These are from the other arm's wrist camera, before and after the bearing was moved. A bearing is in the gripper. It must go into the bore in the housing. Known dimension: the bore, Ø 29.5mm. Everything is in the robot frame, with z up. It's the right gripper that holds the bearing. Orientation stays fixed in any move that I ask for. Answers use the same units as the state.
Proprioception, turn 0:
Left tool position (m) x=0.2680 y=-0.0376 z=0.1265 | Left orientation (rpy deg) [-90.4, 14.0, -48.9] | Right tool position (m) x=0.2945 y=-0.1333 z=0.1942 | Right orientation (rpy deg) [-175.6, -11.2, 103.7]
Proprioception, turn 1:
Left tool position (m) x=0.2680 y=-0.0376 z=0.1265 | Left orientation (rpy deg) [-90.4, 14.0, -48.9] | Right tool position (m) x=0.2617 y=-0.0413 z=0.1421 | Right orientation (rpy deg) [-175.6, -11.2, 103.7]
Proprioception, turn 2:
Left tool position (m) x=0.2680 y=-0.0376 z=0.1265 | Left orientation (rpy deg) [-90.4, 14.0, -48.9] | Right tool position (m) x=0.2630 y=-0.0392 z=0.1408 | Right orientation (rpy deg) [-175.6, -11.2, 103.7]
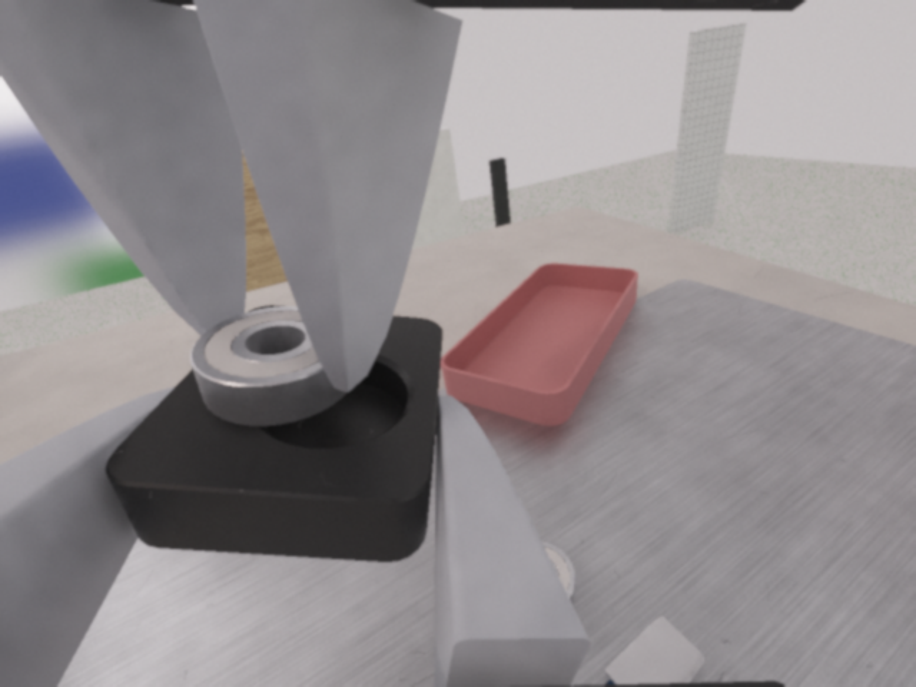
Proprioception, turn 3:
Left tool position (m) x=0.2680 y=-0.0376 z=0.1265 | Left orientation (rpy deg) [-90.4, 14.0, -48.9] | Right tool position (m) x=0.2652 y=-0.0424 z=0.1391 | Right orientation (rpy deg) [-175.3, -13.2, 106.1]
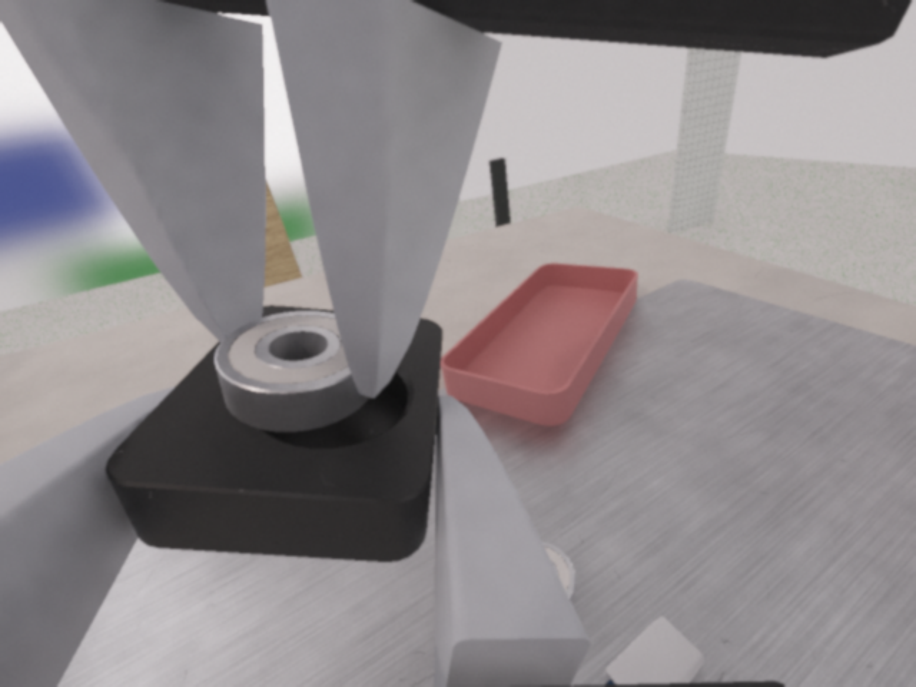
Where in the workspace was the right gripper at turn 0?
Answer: x=0.2945 y=-0.1333 z=0.1942
